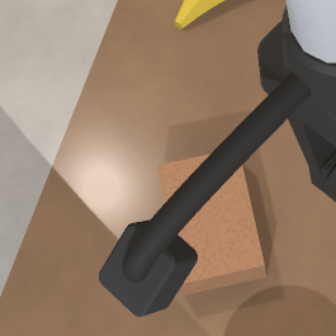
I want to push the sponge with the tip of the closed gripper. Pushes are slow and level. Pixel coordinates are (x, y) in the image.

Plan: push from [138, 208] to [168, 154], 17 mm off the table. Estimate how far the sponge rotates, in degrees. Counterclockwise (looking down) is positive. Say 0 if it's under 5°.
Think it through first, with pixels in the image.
In the image, it goes mostly up.
The center of mass is at [211, 220].
The push's line passes left of the center of mass.
Pushing up, left of the center of mass, turns it clockwise.
Answer: -18
